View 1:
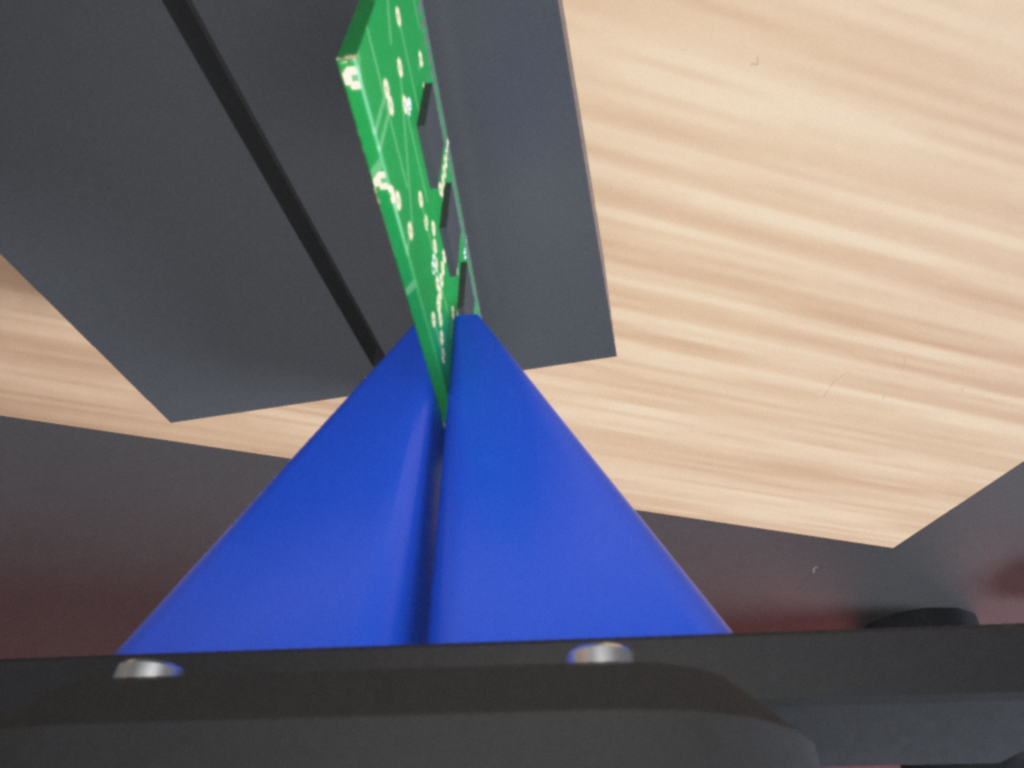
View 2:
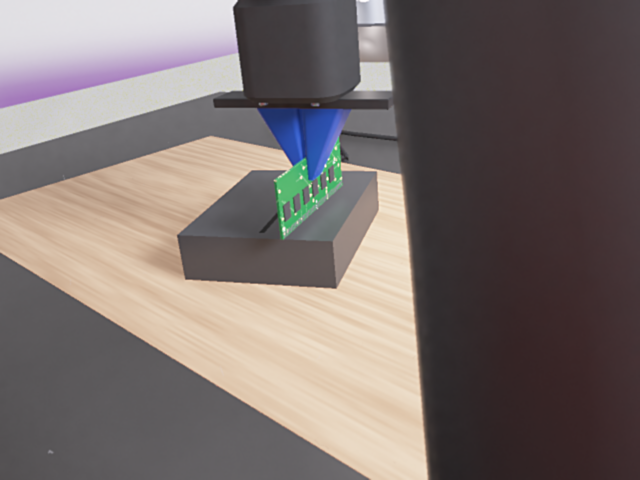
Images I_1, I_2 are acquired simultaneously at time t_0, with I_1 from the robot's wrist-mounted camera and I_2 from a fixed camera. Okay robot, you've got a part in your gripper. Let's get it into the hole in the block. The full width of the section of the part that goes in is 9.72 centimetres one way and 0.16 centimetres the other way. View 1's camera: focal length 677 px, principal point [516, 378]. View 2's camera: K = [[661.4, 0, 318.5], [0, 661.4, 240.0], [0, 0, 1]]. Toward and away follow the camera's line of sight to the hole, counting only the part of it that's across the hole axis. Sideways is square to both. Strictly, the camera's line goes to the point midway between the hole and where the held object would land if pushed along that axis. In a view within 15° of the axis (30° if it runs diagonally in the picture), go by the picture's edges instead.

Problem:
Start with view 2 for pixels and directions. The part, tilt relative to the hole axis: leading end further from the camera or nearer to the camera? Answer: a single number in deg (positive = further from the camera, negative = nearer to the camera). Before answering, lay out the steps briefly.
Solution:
If it were straight, the part would be seen about 69° from end-on
It's seen about 69° from end-on
Its tail end leans 69 - 69 = 0°
=> 0
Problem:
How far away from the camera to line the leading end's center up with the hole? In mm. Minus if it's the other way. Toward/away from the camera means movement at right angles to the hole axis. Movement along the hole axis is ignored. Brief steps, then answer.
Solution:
View 2: leading end at [314, 210], hole at [286, 204]
View 1: leading end at [464, 249], hole at [266, 161]
Let g be the gap along the axis, d the offset away from view 2's camera, and s the offset to the right in view 2
s ≈ 18.5 mm
In view 2 it looks -5.5 mm out along the axis: 0.94 g + 0.35 d - 0.01 s = -5.5
In view 1 it looks 33.2 mm across the axis (right is positive): -0.92 d + 0.4 s = 33.2
Solving: g = 4.8 mm, d = -28.0 mm
=> 28.0
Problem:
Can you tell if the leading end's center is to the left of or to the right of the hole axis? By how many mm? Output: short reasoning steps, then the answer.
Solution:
Leading end at [314, 210], hole at [286, 204]
Gap along the axis ≈ 4.7 mm
Pushed straight in, it lands at [315, 216]
Its miss has a component of 27.3 px to the right
Scale that way ≈ 1.47 px/mm
Offset = 27.3 / 1.47 = 18.6 mm
=> Right, 18.6 mm
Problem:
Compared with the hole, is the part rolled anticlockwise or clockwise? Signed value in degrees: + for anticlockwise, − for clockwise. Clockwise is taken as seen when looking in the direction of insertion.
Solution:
-7
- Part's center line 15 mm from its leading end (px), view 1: [459, 310]
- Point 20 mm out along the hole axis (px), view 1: [231, 239]
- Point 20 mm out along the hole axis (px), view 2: [283, 177]
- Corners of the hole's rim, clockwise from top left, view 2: [304, 181], [309, 181], [264, 232], [258, 232]
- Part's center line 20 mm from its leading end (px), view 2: [311, 181]
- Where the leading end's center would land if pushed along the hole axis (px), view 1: [465, 232]
